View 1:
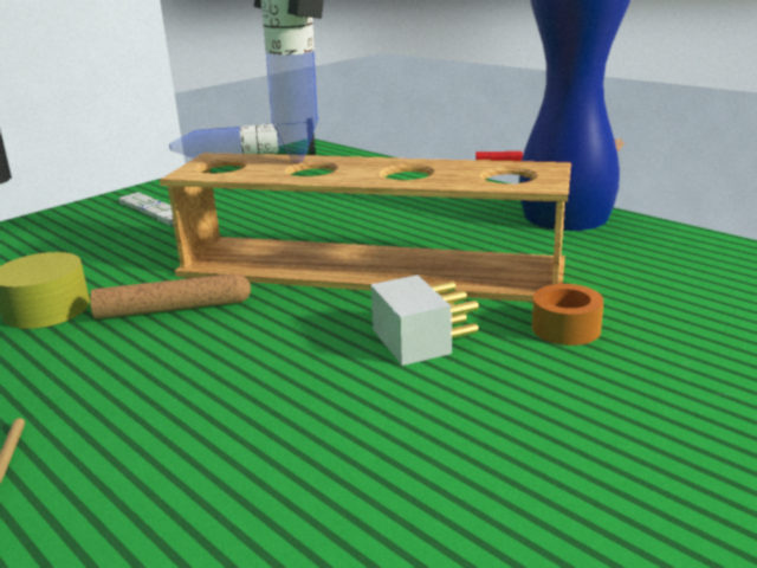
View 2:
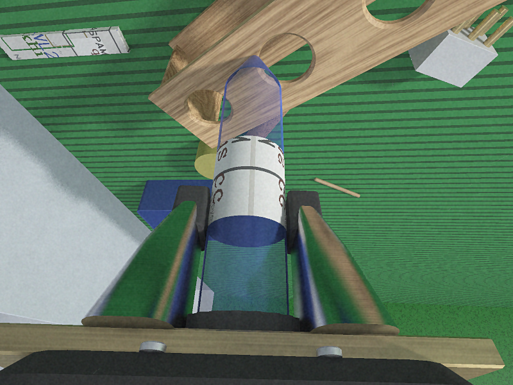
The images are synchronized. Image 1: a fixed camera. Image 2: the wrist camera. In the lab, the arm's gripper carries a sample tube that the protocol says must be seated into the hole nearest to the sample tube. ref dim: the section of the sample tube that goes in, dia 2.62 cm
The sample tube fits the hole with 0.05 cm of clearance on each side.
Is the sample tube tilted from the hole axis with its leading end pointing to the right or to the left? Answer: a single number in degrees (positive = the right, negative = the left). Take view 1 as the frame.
-1
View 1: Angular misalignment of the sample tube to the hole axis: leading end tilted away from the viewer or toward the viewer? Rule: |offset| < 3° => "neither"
neither
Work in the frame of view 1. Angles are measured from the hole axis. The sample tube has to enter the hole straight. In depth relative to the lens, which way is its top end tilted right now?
Toward the lens
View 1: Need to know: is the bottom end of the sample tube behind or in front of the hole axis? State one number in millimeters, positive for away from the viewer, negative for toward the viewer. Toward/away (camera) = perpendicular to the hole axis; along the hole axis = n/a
13.7
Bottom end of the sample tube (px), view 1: (297, 161)
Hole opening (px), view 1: (311, 168)
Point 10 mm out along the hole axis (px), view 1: (310, 151)
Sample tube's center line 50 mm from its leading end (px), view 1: (291, 72)
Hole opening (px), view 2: (285, 62)
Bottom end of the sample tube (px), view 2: (254, 61)
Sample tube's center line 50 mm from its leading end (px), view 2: (251, 135)
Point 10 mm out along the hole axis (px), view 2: (285, 75)
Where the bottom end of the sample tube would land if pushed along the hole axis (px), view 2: (254, 59)
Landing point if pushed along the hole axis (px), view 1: (297, 163)
